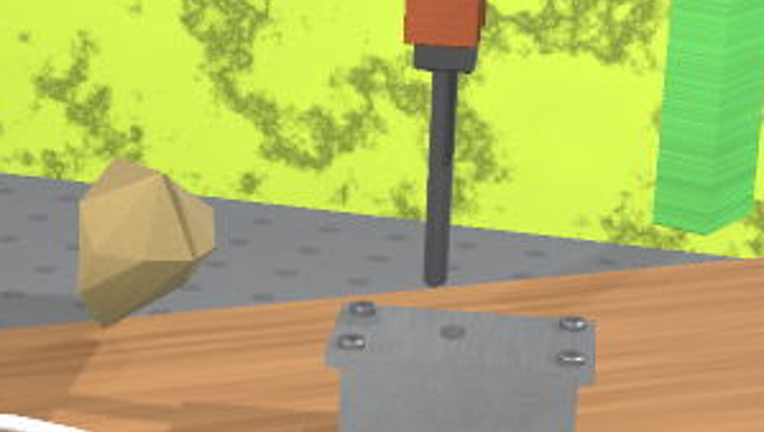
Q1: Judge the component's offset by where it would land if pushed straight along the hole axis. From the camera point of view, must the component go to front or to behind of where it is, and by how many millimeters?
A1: To front, 2.6 mm
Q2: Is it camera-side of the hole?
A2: No.
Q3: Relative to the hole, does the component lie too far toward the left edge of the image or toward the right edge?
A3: It lies too far toward the left edge.
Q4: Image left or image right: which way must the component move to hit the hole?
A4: Image right
